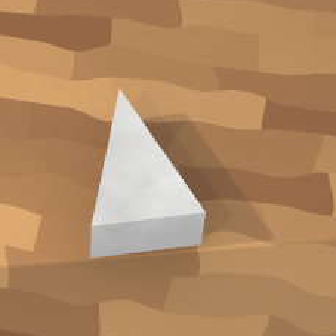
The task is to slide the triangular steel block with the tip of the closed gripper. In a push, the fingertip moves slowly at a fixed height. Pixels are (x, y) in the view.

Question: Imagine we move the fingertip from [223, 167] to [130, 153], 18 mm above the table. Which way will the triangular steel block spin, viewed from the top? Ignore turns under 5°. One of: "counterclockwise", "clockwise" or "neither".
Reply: counterclockwise
